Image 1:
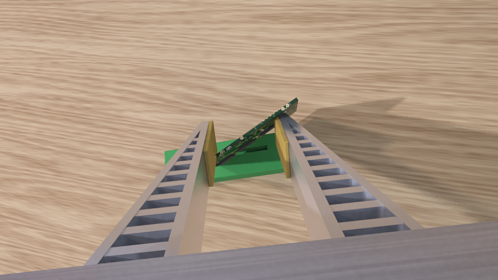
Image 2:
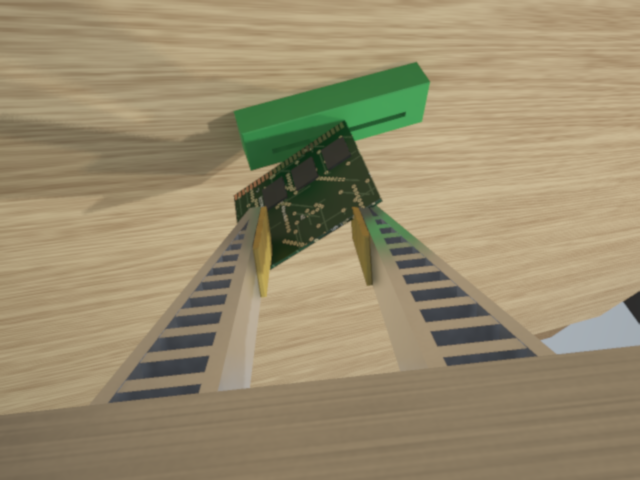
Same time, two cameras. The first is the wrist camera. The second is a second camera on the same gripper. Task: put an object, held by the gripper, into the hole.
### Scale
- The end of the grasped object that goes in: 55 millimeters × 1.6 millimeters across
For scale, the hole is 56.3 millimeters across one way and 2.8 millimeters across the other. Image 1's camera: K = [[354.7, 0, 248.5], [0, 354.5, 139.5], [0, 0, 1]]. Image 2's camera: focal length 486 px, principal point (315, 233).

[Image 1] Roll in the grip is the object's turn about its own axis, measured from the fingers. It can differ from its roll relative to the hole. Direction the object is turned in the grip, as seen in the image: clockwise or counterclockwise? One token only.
counterclockwise
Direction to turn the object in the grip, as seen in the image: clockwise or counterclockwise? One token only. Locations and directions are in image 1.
clockwise
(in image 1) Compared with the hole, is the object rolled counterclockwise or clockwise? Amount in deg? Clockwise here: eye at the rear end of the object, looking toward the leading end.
Counterclockwise, 26.8°
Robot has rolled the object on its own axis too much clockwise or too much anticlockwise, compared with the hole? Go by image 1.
anticlockwise
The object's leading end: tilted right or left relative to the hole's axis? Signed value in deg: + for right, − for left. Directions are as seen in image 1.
-7.7
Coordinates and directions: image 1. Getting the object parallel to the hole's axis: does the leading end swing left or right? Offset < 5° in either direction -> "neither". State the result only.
Right
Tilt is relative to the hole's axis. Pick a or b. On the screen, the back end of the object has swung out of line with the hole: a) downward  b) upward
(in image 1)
a
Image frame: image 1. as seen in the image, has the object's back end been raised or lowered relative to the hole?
it's been lowered.
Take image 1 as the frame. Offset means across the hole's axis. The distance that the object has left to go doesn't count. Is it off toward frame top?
Yes
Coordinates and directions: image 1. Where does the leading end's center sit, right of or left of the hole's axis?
Right
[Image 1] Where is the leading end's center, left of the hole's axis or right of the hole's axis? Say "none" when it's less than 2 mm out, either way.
Right
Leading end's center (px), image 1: (256, 137)
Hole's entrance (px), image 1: (221, 154)
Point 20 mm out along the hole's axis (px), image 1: (209, 146)
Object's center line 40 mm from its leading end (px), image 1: (248, 135)
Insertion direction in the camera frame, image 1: [0.25, 0.26, 0.93]
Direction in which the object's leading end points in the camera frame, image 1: [0.11, 0.02, 0.99]
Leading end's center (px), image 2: (288, 159)
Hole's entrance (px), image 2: (340, 132)
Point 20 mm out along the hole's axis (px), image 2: (358, 169)
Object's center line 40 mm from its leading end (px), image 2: (305, 225)
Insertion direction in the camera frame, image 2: [-0.32, -0.80, 0.50]
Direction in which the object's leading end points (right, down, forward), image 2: [-0.19, -0.67, 0.72]
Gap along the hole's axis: 1 mm
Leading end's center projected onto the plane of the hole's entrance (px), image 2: (287, 158)
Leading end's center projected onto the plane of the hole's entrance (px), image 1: (256, 138)
